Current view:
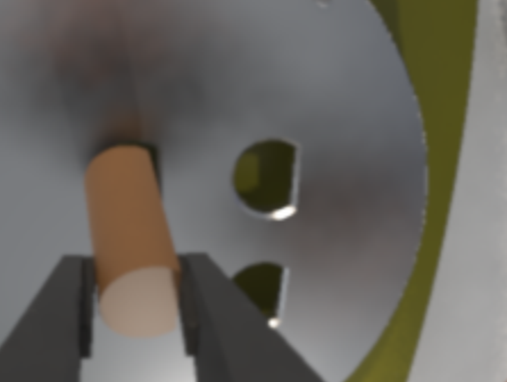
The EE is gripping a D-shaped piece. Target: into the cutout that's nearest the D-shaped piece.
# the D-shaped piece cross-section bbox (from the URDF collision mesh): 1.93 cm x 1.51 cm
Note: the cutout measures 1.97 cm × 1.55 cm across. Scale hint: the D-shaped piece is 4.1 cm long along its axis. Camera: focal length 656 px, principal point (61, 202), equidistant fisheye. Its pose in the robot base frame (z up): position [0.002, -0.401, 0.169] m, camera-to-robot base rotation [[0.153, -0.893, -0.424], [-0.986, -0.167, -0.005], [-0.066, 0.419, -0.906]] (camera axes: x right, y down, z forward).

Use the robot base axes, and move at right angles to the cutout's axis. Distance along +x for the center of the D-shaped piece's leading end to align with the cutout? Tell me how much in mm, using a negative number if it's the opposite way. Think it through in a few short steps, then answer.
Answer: Move right ≈ 2.6 mm, along [0.26, -0.97, 0.00]
Move farther from the camera ≈ 1.6 mm, along [-0.97, -0.26, 0.00]
x: 2.6 × 0.26 + 1.6 × -0.97 = -0.9 mm
Answer: -0.9

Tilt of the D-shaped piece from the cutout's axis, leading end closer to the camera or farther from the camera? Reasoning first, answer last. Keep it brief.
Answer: Leading end at (124, 180)
30 mm back along its center line: (142, 266)
If it were straight, that would be at (127, 240)
The difference has a component of 29.4 px farther from the camera
At about 4.41 px/mm, that's 29.4 / 4.41 = 6.7 mm
Its tail end leans asin(6.7 / 30) = 13° that way, so its leading end points closer to the camera
Answer: Closer

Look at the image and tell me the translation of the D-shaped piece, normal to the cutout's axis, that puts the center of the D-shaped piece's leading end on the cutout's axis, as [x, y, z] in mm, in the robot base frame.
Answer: [-0.9, -2.9, 0.0]

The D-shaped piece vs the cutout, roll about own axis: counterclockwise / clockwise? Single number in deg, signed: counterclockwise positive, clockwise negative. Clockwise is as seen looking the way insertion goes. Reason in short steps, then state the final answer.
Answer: Across its leading end, its midline runs from (92, 182) to (155, 178)
Matched to the cutout, that would run from (92, 183) to (155, 178)
So it's rolled about 0°
Answer: 0

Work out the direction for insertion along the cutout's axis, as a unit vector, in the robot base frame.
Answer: [0.00, 0.00, -1.00]

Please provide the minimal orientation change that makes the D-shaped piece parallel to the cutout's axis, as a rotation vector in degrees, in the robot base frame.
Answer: [-8, 11, 0]

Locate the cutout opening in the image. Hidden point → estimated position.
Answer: (135, 182)

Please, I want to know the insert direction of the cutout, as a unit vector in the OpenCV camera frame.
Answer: [0.07, -0.42, 0.91]

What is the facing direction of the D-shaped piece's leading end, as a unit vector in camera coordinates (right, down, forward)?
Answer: [-0.05, -0.60, 0.80]

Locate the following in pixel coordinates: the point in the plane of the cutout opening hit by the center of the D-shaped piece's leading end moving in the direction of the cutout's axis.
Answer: (123, 176)
